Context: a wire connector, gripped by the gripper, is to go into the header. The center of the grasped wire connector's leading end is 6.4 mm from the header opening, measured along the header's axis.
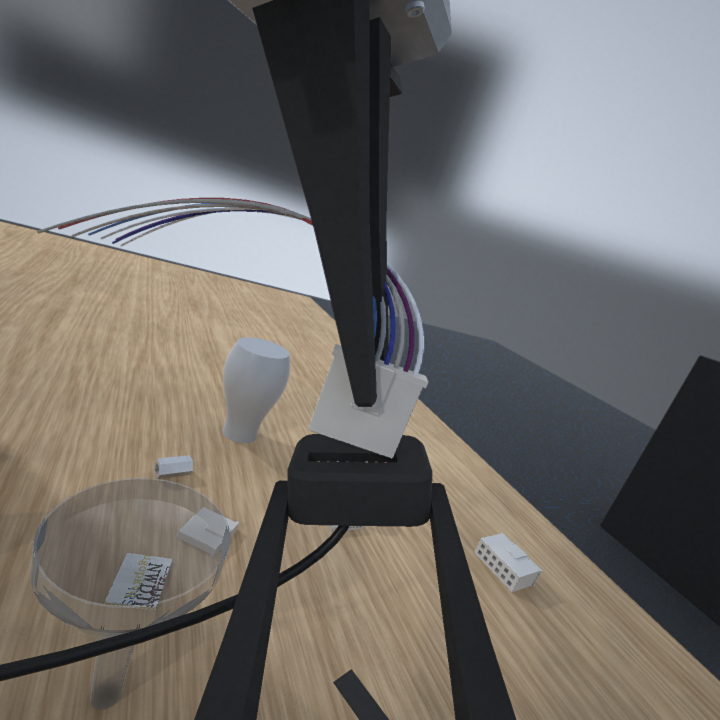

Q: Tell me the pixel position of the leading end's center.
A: [350, 440]

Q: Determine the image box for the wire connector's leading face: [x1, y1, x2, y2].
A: [307, 422, 392, 459]

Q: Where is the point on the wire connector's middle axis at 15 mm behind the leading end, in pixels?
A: [367, 397]

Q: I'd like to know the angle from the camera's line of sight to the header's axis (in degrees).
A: 64

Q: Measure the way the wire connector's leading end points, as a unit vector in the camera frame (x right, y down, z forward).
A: [-0.34, 0.91, 0.25]

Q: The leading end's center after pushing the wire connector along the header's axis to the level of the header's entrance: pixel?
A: [350, 460]

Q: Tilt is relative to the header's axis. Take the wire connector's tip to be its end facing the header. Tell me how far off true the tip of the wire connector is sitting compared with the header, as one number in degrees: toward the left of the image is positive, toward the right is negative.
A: 19°

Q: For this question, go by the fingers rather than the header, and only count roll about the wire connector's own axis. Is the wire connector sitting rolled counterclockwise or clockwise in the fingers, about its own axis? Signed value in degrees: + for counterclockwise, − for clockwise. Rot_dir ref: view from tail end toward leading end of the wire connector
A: 17

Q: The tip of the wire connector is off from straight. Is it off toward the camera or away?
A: away

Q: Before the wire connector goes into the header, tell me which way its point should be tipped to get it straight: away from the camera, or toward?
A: Toward

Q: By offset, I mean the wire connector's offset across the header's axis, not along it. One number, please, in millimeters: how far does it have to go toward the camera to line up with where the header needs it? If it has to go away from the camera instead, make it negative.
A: -2.0 mm

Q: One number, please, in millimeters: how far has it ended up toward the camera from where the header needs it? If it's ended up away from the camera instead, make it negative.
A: +2.0 mm
